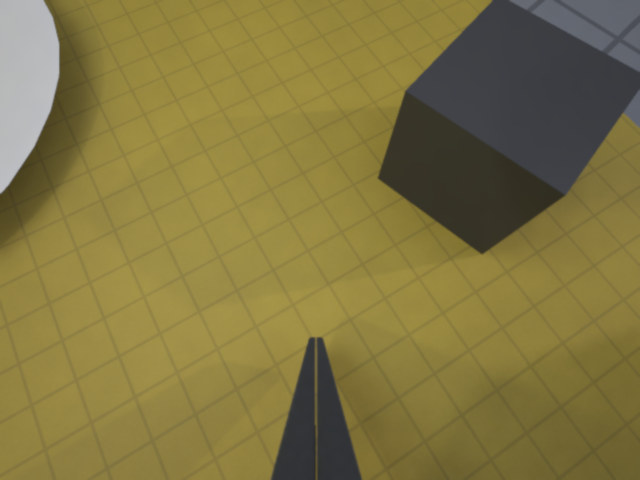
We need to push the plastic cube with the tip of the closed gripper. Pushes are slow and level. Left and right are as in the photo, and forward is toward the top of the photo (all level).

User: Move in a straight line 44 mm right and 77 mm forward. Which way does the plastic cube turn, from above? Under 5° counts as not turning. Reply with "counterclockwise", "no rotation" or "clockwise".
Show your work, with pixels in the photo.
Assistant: The push goes from (315, 349) to (432, 136).
In the photo, it goes mostly up.
The center of mass is at (489, 136). Projected to the push's height, it's at (472, 159).
The push's line passes left of the center of mass.
Pushing up, left of the center of mass, turns it clockwise.
Answer: clockwise

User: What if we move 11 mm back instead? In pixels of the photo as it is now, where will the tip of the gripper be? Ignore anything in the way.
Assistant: (316, 389)

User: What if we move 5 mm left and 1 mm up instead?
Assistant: (299, 349)

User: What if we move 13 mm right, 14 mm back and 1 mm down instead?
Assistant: (360, 399)
